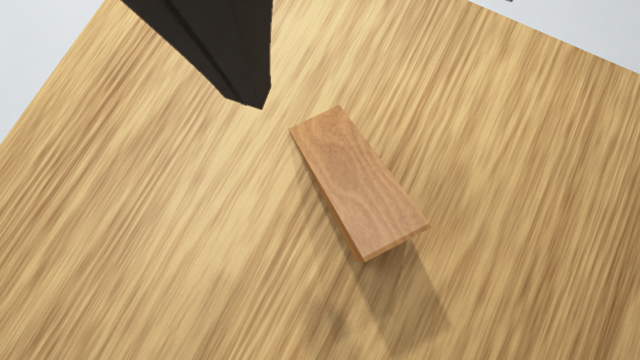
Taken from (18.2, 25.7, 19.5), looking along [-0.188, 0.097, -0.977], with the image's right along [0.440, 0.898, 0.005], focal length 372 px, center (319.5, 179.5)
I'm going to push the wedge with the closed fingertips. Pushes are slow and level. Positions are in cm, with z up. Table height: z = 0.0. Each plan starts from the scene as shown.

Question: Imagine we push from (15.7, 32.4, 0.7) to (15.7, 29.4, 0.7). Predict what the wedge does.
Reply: It slides, and turns counterclockwise by about 25° (seen from above).

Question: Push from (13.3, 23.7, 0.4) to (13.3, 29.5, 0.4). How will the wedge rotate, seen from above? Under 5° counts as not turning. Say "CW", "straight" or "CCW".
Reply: CW

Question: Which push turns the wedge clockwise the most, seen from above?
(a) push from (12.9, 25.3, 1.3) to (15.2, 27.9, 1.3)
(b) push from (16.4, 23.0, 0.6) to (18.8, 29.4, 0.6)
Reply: (a)

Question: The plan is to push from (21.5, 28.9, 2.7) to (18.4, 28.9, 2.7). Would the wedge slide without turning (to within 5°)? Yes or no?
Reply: Yes

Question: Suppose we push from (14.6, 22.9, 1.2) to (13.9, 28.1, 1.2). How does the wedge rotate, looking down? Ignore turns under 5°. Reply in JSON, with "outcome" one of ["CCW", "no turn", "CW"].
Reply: {"outcome": "CW"}

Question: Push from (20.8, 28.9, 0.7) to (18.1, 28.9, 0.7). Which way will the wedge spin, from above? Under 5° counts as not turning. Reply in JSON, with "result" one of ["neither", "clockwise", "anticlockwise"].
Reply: {"result": "neither"}

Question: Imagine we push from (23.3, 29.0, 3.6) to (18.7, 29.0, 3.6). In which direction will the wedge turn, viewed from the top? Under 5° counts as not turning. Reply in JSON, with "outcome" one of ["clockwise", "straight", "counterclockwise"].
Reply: {"outcome": "straight"}
